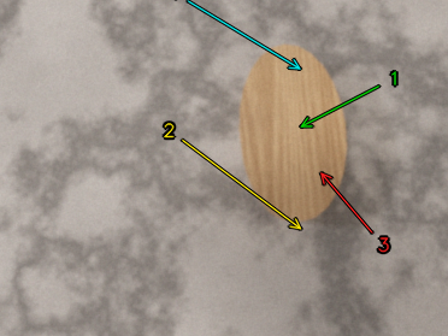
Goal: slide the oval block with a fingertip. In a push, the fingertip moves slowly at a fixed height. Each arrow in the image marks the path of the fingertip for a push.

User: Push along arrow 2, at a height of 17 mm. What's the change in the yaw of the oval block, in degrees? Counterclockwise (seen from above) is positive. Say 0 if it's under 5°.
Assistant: 25
